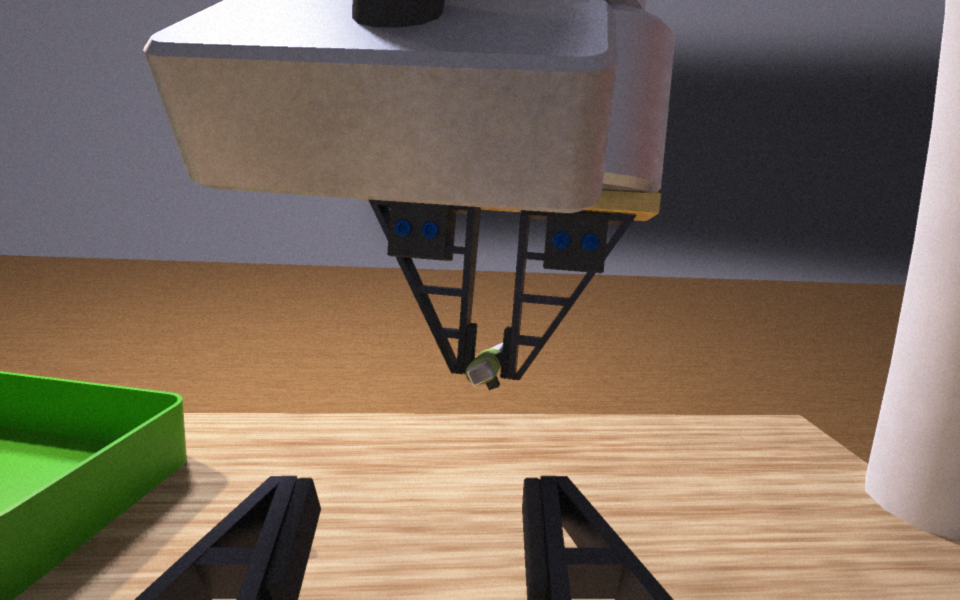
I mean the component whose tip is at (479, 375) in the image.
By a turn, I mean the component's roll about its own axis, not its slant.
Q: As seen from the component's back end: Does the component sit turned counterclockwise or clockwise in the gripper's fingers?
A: clockwise
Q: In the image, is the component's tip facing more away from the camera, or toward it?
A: toward
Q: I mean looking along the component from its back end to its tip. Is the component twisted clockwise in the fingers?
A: yes
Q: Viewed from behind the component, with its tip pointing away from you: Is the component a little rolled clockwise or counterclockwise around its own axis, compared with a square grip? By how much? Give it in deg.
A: 30 degrees clockwise
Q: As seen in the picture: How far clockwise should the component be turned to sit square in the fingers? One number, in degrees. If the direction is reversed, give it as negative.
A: 30
